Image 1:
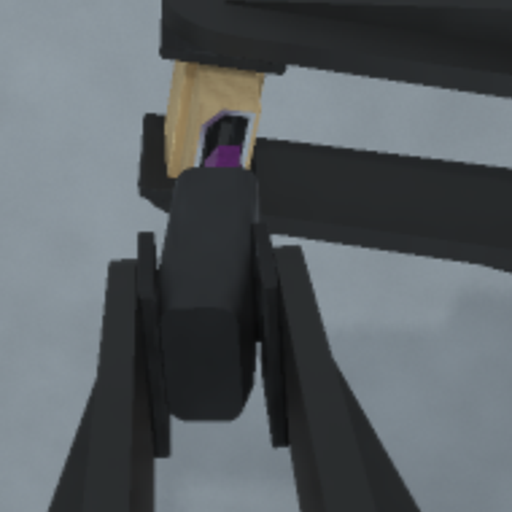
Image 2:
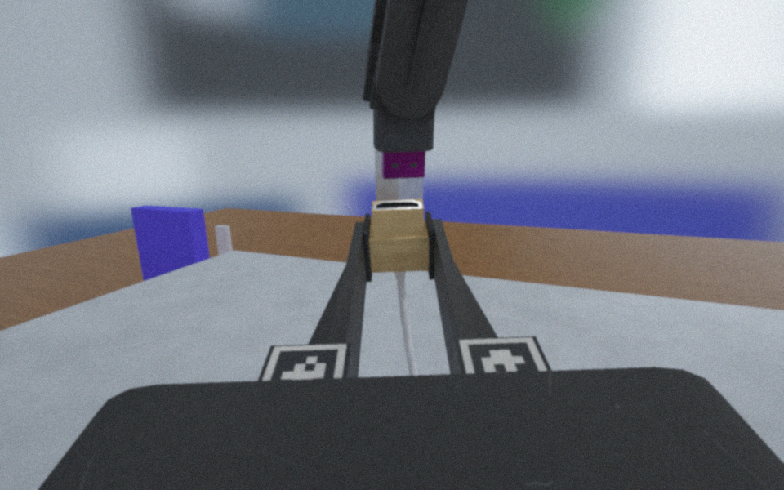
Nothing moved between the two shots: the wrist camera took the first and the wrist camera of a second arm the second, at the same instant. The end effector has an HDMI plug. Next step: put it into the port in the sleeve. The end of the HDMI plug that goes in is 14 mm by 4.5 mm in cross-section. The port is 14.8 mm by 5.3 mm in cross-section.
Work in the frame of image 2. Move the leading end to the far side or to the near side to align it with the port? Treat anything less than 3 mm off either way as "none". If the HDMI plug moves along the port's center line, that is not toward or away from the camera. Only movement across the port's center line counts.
none
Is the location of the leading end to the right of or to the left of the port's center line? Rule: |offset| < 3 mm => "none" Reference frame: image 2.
none
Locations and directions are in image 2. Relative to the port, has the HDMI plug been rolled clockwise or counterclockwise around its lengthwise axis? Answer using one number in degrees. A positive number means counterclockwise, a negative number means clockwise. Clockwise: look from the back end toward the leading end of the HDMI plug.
13
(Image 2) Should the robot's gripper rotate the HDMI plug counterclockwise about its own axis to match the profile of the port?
No
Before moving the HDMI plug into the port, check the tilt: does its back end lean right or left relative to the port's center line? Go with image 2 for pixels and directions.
Right
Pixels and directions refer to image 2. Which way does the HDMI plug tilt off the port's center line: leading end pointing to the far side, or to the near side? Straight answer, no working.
Near side
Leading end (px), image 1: (225, 192)
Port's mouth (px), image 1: (220, 162)
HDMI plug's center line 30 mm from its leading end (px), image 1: (206, 334)
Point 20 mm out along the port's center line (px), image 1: (229, 254)
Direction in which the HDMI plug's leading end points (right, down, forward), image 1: [0.07, -0.61, 0.79]
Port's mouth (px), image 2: (397, 204)
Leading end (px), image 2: (402, 177)
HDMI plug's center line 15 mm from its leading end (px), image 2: (403, 130)
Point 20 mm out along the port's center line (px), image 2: (395, 147)
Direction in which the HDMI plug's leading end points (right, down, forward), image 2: [-0.01, 0.93, 0.37]
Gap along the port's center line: 9.9 mm
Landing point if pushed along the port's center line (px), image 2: (403, 204)
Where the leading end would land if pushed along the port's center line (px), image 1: (221, 149)
